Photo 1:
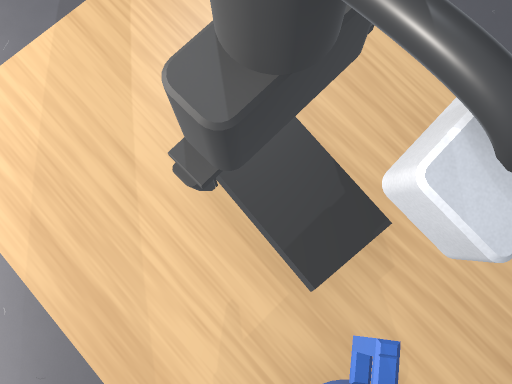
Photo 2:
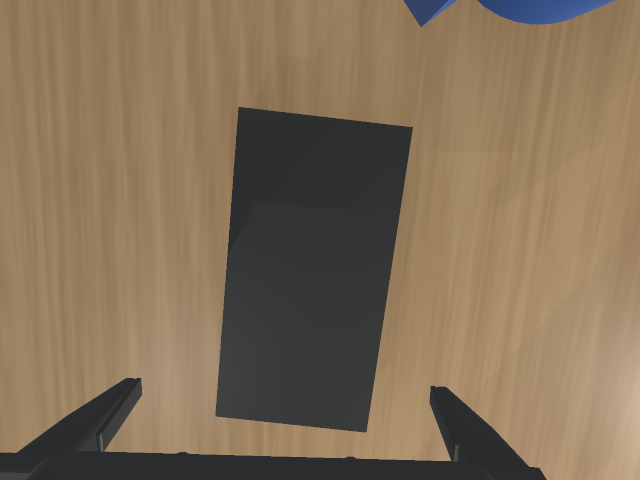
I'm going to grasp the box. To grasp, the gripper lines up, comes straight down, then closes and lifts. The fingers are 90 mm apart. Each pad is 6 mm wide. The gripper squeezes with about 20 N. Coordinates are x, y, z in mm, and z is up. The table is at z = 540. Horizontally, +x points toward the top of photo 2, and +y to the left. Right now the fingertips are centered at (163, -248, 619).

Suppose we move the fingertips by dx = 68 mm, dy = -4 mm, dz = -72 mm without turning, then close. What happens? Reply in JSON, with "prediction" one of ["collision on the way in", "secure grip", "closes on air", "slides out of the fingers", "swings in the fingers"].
{"prediction": "secure grip"}

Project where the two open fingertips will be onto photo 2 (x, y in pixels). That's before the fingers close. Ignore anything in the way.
(200, 152) and (413, 157)

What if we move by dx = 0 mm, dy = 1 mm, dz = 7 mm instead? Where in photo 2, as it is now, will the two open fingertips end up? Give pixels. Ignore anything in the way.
(131, 397) and (432, 405)

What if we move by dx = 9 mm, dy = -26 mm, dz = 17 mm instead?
(211, 387) and (537, 396)

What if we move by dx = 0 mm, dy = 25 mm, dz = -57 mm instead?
(129, 317) and (342, 323)

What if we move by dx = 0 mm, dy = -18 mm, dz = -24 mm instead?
(215, 351) and (465, 358)

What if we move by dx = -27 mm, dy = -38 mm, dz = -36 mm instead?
(274, 401) and (503, 407)
